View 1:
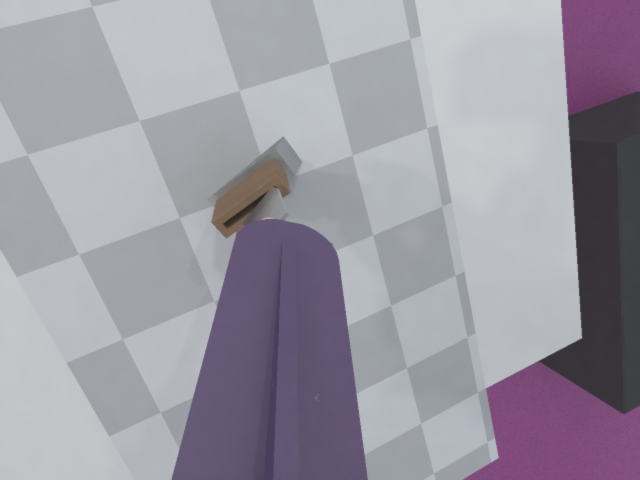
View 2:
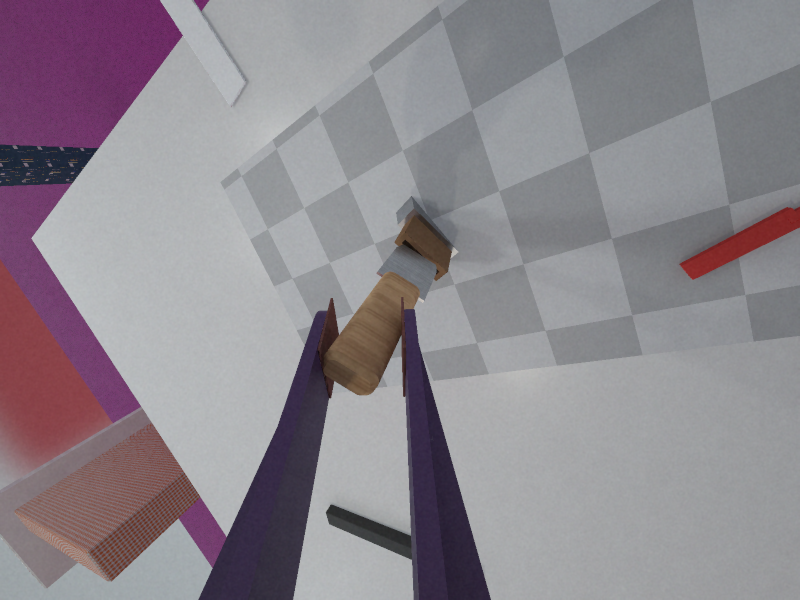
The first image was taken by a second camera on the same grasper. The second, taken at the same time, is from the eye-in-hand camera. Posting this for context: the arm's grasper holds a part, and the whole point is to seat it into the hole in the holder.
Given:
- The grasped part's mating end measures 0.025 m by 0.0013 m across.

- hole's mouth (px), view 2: (421, 257)
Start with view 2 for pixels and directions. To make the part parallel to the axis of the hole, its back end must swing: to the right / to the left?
right
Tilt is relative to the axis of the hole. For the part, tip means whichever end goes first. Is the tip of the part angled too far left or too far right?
Too far right
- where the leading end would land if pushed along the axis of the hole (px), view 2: (419, 254)
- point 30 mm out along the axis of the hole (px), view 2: (410, 285)
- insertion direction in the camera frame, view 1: [-0.13, -0.41, 0.90]
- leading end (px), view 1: (256, 207)
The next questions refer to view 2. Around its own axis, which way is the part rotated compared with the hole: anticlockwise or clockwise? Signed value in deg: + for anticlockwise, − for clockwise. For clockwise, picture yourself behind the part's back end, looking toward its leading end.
14.0
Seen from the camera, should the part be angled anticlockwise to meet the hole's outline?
No
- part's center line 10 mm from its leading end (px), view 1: (257, 215)
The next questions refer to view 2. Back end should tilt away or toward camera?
away
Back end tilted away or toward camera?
toward
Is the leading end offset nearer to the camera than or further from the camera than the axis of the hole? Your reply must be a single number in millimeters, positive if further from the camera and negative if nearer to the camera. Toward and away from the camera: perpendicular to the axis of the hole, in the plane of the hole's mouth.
-2
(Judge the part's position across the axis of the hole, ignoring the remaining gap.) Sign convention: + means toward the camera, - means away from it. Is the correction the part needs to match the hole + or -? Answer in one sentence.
The correction is -.
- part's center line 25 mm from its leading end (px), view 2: (407, 274)
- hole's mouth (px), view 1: (250, 207)
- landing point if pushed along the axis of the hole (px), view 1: (256, 206)
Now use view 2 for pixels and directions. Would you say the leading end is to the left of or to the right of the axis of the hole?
left
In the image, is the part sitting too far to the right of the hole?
No
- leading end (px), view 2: (419, 255)
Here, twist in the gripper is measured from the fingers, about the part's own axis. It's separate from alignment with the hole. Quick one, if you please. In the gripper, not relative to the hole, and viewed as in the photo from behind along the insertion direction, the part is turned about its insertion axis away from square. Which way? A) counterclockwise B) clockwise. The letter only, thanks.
B
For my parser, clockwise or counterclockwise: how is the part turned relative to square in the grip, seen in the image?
clockwise
